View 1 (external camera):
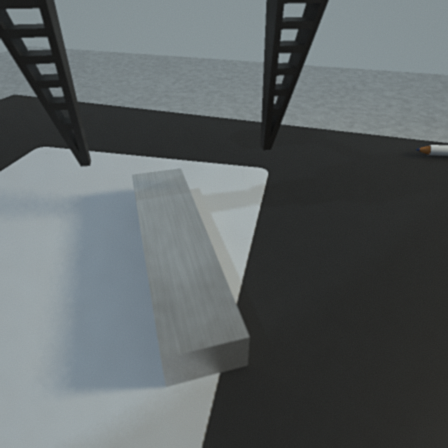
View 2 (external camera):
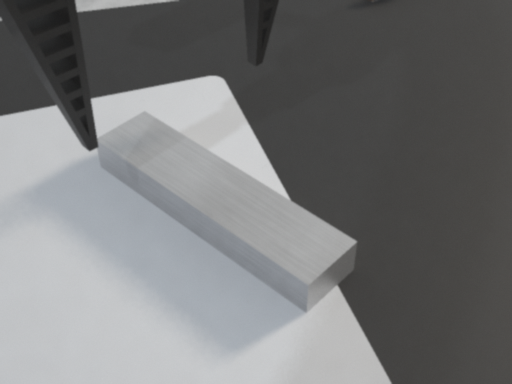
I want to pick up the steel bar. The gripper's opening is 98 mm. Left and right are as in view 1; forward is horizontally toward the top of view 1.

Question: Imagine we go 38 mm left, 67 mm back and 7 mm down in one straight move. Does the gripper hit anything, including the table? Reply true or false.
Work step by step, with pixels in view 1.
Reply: Path of the gripper's tip: (179, 155) to (77, 236)
Height above the table: 46 mm to 40 mm
Nothing is in the way.
Answer: false
